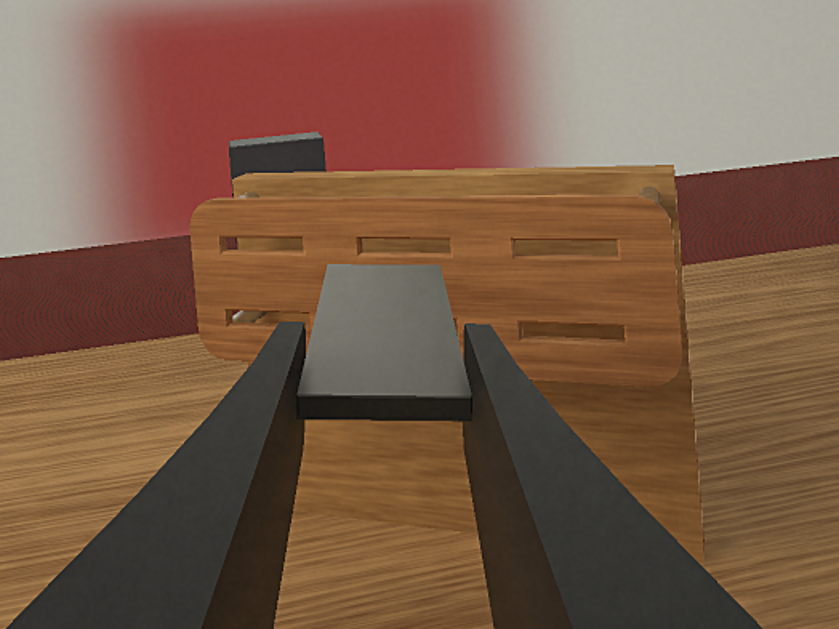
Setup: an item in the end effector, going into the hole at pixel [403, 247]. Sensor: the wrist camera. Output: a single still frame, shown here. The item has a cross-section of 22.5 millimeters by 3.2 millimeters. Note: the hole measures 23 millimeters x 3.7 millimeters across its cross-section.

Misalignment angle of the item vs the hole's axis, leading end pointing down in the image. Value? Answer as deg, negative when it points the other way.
+2.3
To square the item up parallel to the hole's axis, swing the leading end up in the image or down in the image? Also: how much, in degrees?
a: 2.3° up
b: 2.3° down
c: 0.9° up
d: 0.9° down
a
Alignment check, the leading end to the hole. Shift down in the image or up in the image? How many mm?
down, 5.2 mm
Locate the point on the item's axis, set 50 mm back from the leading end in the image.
(384, 372)
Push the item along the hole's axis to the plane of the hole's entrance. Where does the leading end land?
(431, 228)
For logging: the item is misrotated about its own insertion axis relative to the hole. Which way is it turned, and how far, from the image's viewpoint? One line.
clockwise 5.1 degrees
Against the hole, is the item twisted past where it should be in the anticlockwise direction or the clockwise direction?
clockwise
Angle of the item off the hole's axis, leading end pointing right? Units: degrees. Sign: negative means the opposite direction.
-19.3
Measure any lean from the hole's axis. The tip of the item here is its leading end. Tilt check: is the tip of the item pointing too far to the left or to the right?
left
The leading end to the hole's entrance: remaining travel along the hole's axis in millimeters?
34.4 mm
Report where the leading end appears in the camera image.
(383, 272)
